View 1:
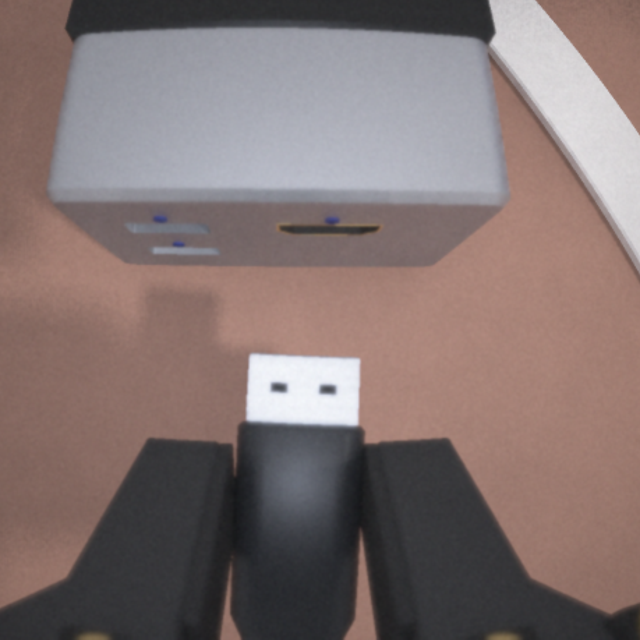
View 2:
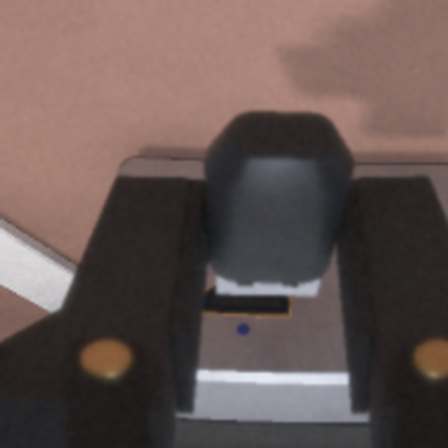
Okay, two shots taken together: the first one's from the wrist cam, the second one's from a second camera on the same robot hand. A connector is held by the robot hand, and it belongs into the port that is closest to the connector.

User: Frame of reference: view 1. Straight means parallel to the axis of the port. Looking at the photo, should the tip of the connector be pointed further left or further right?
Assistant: It should be pointed further left.
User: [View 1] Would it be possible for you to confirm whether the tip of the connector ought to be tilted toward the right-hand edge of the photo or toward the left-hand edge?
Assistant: It ought to be tilted toward the left-hand edge.
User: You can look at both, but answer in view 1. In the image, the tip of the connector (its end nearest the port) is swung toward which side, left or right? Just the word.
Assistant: right
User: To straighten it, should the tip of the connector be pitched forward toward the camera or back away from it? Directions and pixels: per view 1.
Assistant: The tip should be pitched forward toward the camera.
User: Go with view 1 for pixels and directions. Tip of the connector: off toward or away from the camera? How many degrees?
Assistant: Away, 2°
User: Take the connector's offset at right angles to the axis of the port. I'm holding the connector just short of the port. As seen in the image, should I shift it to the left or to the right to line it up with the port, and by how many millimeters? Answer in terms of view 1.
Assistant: To the right, 3.5 mm
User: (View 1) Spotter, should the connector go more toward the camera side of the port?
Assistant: No
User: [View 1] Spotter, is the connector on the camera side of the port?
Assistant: Yes
